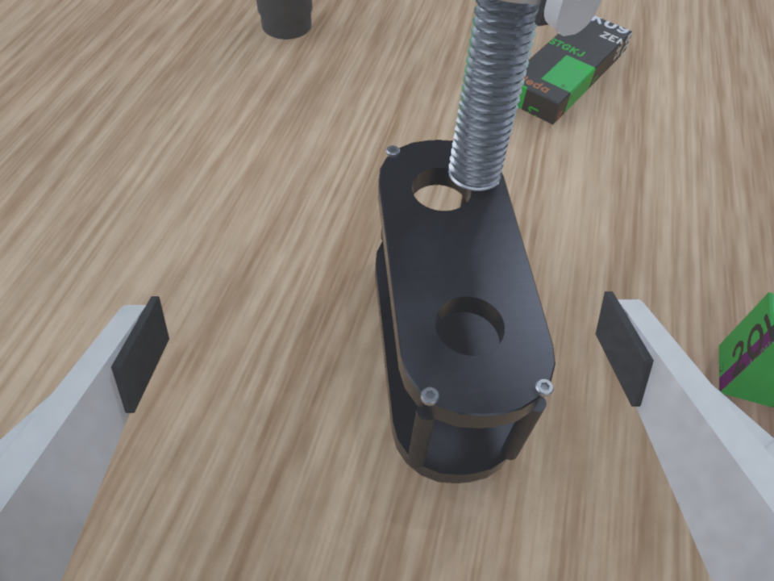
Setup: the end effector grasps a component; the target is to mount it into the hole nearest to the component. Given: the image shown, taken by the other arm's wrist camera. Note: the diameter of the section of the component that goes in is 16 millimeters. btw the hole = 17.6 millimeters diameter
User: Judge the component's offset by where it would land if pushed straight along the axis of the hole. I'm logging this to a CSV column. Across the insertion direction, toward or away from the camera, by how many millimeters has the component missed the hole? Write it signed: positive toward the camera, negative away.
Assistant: -6.6
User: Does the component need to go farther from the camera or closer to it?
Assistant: Closer to the camera, by 6.6 mm.
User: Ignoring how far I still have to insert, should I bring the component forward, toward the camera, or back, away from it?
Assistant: I should bring it forward.
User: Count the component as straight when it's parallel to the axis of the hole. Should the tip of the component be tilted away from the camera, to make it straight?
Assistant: Yes
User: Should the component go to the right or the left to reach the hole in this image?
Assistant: The left
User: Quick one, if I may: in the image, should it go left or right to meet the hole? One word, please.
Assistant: left
